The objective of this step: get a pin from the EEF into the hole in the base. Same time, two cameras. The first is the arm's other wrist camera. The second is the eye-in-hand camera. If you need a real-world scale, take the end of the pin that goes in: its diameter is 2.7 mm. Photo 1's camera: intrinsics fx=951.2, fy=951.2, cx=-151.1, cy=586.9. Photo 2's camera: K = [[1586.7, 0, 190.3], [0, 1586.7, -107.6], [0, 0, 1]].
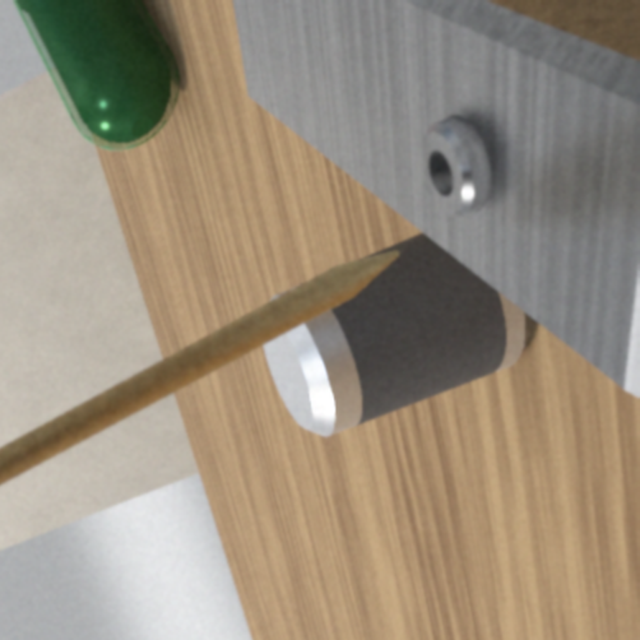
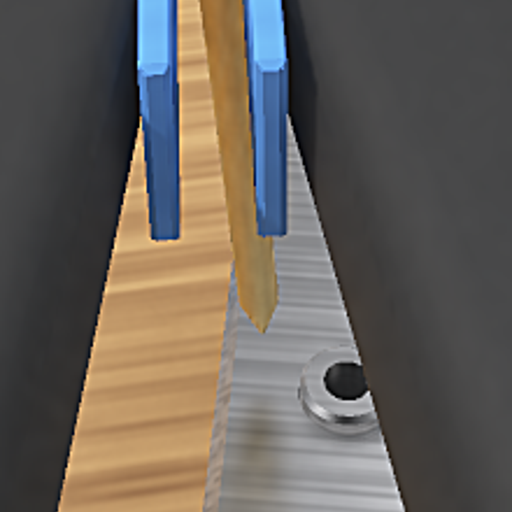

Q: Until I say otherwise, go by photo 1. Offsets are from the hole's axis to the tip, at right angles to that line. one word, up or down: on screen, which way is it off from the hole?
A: down
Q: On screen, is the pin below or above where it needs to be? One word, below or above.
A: below
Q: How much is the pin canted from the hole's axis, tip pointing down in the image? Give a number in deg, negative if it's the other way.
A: -6
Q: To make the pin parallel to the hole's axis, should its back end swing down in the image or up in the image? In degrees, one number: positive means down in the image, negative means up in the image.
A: -6
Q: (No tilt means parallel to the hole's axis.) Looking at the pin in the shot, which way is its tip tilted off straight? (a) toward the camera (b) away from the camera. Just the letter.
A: b
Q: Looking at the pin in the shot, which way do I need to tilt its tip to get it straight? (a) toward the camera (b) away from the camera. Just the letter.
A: a
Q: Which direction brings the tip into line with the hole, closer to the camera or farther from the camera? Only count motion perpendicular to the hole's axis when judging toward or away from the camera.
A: closer
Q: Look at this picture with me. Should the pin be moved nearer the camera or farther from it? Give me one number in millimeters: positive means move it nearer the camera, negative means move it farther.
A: +5 mm
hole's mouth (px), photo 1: (440, 173)
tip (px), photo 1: (397, 252)
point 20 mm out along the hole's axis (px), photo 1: (153, 299)
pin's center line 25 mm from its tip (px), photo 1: (88, 418)
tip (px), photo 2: (262, 331)
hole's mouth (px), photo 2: (347, 380)
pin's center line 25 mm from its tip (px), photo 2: (235, 95)
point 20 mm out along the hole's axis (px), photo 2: (354, 175)
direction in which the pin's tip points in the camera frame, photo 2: [0.09, 0.74, 0.67]
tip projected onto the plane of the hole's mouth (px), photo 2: (262, 352)
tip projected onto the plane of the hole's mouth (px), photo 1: (429, 239)
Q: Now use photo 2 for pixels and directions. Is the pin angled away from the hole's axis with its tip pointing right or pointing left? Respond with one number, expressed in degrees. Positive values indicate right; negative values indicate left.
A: +3
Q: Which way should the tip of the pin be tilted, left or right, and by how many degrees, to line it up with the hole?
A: Left, 3 degrees
